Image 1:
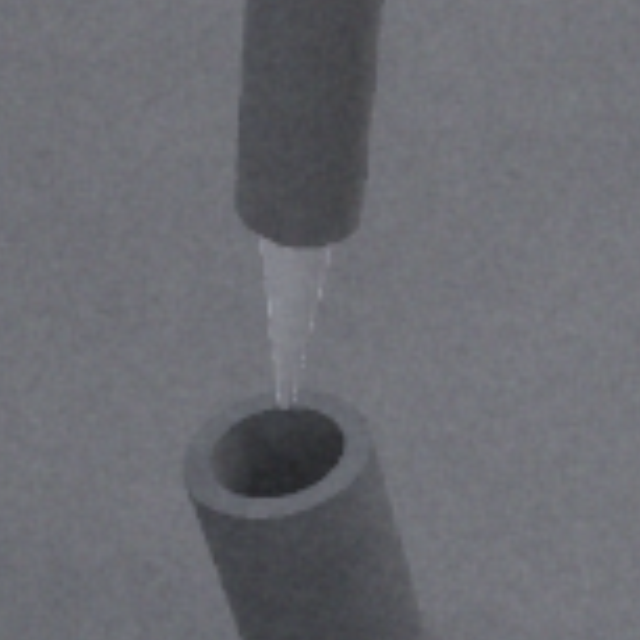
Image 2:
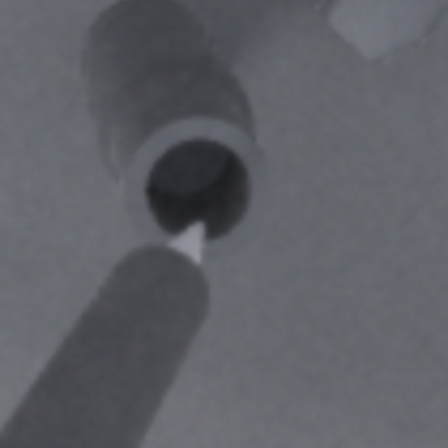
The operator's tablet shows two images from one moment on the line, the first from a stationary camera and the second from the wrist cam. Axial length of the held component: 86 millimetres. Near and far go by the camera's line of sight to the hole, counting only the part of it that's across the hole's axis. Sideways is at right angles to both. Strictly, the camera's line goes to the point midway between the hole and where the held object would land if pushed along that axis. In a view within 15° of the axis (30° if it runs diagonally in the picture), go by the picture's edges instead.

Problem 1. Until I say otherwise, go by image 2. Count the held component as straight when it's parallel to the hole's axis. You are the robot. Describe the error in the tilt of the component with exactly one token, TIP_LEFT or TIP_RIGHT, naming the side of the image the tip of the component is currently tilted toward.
TIP_RIGHT
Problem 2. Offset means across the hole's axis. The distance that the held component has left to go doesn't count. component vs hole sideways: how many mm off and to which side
1.2 mm, left
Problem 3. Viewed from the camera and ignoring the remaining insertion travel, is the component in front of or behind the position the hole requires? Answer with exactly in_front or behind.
behind
